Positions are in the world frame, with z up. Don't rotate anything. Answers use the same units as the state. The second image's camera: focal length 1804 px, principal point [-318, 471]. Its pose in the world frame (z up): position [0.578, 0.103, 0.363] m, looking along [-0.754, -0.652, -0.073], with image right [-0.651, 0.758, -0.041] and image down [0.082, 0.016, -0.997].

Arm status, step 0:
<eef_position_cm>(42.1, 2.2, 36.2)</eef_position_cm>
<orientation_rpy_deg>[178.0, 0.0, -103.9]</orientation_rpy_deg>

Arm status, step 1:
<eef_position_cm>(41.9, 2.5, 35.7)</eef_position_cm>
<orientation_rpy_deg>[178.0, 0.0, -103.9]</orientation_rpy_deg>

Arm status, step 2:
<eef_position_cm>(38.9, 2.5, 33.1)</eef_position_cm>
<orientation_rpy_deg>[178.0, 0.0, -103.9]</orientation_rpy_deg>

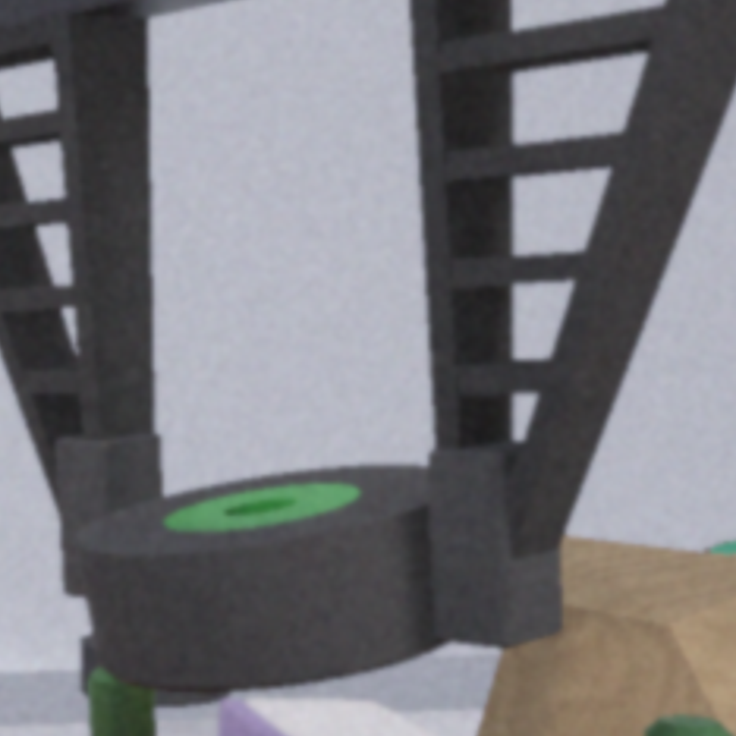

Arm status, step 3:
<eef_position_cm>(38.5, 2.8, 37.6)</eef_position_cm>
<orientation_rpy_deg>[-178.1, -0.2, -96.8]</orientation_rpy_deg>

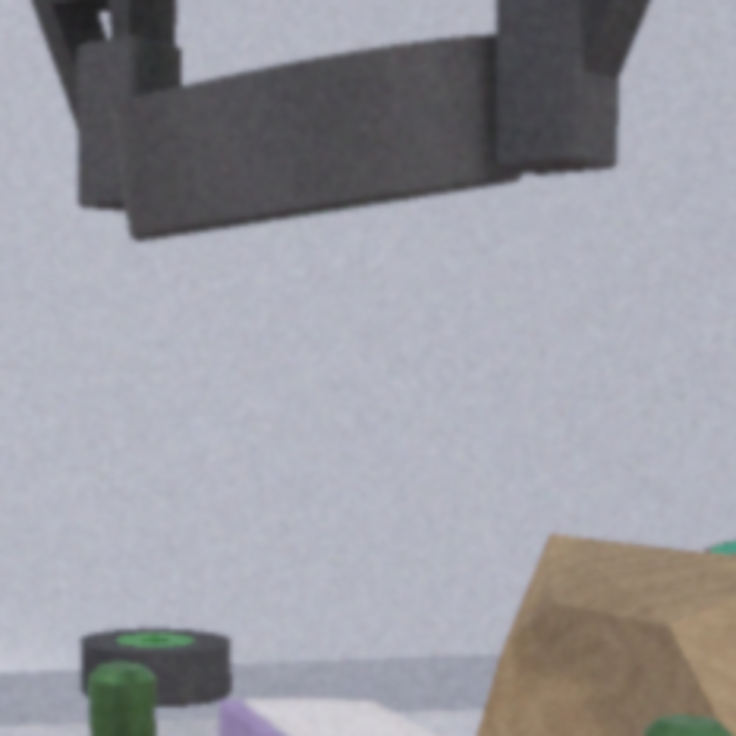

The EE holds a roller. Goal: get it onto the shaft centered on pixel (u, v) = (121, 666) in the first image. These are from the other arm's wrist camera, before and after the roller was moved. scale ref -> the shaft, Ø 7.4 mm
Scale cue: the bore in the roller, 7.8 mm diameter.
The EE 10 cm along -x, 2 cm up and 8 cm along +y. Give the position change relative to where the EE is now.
(-10.0, 8.0, 2.0)
